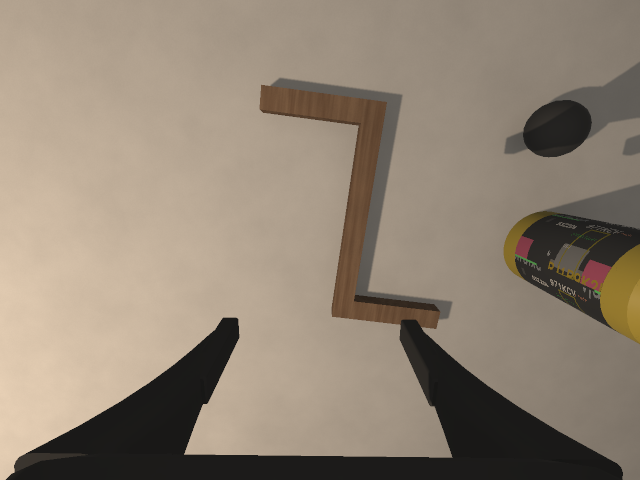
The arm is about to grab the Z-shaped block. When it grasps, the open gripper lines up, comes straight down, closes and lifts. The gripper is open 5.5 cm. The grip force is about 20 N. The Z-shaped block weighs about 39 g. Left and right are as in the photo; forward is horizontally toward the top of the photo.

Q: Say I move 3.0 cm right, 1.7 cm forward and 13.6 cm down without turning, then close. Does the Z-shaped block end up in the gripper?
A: Yes.
